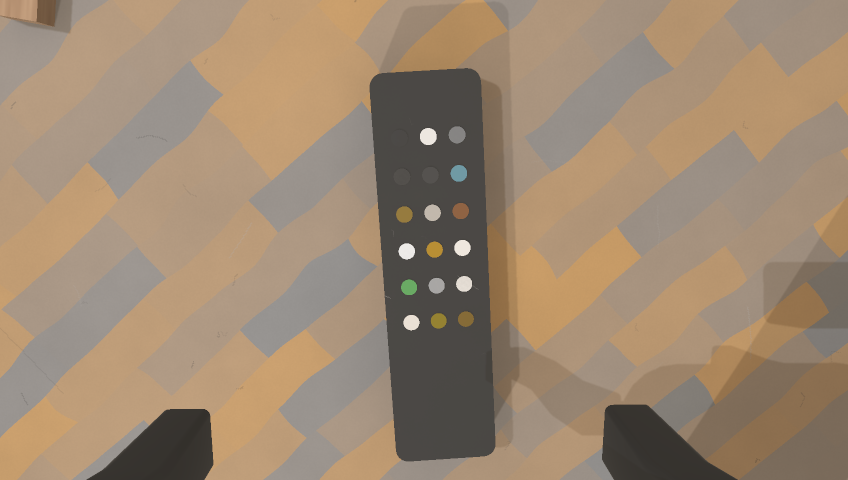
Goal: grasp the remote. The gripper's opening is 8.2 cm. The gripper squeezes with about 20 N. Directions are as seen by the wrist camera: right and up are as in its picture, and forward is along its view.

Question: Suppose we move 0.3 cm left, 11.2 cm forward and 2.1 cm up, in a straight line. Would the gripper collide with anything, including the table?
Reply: No.
